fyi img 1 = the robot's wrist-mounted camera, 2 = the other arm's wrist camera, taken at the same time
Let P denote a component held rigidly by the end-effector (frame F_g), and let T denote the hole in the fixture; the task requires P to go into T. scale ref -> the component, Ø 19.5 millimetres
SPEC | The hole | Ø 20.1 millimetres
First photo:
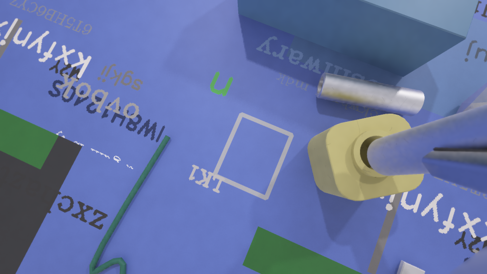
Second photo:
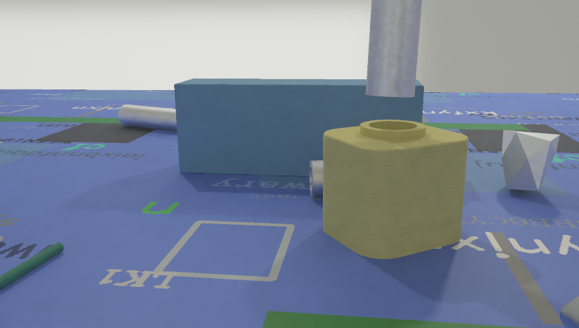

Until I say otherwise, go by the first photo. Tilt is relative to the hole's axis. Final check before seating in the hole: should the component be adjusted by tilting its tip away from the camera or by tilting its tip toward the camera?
It should be adjusted by tilting its tip 4° away from the camera.
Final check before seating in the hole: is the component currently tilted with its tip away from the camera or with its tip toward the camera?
It is tilted with its tip 4° toward the camera.
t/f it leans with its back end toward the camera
false
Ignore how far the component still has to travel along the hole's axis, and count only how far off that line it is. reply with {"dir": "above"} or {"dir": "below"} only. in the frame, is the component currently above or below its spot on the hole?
{"dir": "below"}
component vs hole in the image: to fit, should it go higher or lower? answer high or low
high
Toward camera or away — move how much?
3.5 mm away from the camera.
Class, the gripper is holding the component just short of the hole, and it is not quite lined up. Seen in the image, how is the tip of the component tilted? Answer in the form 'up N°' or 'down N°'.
down 3°
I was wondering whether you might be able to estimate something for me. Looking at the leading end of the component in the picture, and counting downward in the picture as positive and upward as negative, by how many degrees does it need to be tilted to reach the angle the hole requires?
-3°
